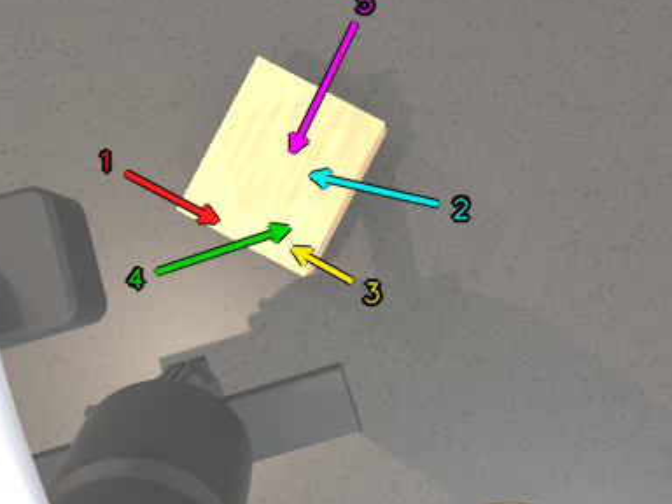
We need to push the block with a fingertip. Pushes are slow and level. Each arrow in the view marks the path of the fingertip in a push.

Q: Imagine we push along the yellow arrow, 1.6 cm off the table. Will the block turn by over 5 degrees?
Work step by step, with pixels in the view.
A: The push goes from [350, 280] to [294, 249].
In the view, it goes mostly left.
The center of mass is at [286, 169].
The push's line passes below the center of mass.
Pushing left, below the center of mass, turns it clockwise.
Answer: Yes
